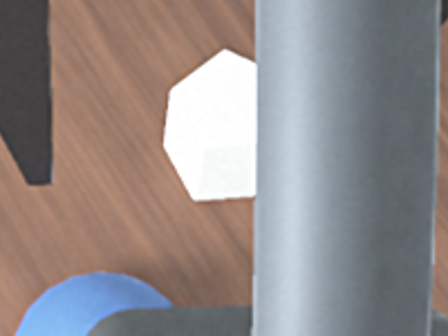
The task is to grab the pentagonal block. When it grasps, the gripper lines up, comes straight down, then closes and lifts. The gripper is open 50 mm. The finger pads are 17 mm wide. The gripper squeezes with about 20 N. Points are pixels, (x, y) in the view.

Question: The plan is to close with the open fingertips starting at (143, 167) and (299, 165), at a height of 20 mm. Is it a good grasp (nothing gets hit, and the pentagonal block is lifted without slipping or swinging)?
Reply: Yes
